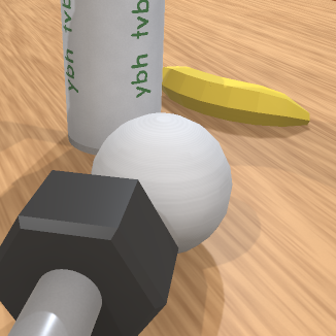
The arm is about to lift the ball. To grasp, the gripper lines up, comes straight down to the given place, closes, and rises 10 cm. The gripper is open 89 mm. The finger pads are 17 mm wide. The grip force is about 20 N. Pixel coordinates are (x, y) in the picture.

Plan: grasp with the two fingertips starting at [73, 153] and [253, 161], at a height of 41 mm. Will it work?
Yes
